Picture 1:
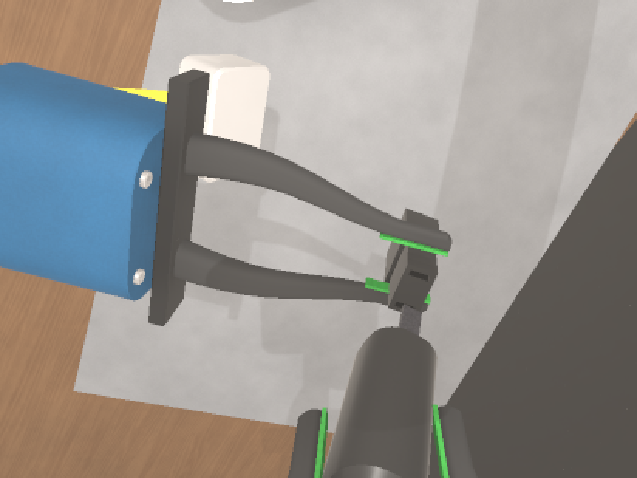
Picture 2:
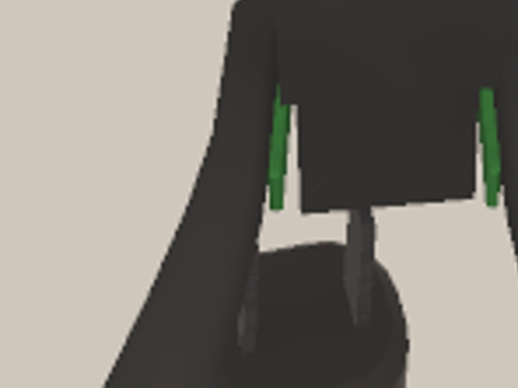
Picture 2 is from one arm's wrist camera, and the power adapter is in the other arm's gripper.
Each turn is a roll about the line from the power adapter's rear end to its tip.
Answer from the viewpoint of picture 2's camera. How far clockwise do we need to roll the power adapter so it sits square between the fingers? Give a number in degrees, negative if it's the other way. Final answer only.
30.1
